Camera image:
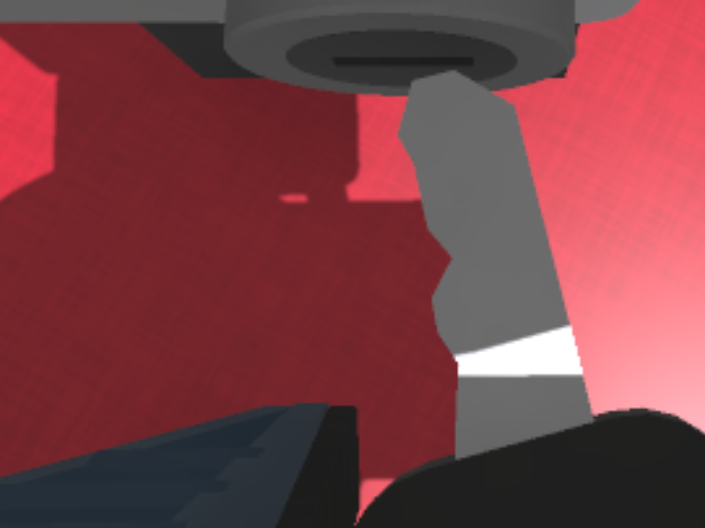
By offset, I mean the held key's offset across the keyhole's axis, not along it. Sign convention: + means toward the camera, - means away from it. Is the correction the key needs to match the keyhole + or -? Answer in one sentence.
The correction is -.
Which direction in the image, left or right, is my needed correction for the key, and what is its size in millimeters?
Left, 2.0 mm
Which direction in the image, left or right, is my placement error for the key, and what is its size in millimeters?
Right, 2.0 mm
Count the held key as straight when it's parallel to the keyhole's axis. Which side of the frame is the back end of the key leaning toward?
Right
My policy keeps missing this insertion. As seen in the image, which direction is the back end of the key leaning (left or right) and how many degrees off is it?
Right, 14 degrees
